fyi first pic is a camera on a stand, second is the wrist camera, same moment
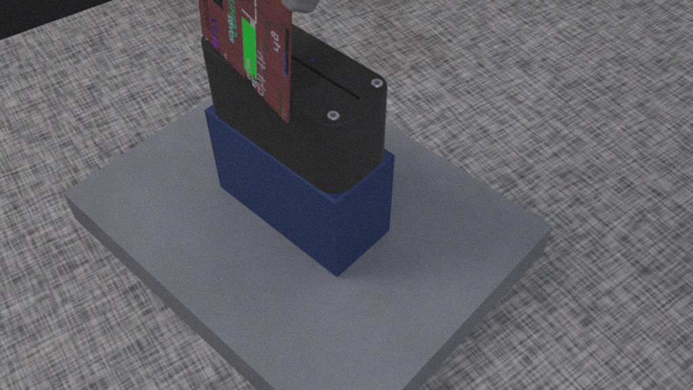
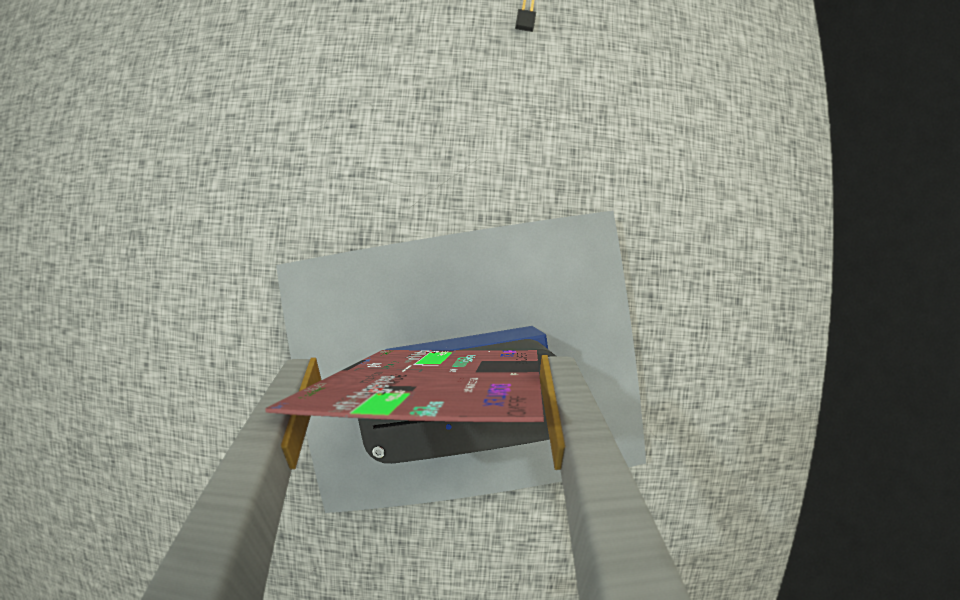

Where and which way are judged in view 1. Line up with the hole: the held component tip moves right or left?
Right

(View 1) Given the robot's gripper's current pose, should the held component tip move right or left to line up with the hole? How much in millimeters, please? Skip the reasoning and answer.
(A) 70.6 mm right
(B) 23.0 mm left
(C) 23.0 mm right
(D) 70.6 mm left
C

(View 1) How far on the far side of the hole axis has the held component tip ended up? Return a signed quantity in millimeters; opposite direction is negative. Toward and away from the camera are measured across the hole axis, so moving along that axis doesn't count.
-8.8

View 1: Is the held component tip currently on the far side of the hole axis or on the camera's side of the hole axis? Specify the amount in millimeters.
8.8 mm to the camera's side

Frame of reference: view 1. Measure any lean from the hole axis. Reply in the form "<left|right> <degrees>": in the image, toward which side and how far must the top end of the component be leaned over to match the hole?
left 4

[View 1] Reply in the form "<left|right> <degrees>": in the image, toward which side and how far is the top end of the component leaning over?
right 4

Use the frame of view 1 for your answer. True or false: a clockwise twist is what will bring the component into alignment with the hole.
False

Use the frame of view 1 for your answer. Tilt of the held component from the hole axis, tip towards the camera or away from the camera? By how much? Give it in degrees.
5° away

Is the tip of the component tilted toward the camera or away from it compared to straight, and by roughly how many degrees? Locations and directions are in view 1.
Away from the camera, 5°
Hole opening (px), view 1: (305, 65)
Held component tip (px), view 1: (243, 76)
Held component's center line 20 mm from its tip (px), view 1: (241, 33)
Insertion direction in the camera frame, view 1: [0.00, 0.65, 0.76]
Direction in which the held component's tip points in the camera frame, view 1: [-0.08, 0.58, 0.81]
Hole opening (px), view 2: (446, 416)
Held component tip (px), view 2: (457, 351)
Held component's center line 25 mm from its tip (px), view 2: (446, 363)
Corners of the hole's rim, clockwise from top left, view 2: (376, 425), (518, 403), (518, 407), (376, 428)
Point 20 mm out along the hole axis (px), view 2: (444, 432)
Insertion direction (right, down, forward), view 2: [-0.02, -0.02, 1.00]
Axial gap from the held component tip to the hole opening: 4.7 mm
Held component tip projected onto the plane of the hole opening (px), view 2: (458, 350)
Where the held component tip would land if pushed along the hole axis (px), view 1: (245, 86)

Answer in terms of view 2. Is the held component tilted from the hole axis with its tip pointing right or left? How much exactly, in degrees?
7° right

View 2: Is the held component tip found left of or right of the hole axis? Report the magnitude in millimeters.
4.2 mm right
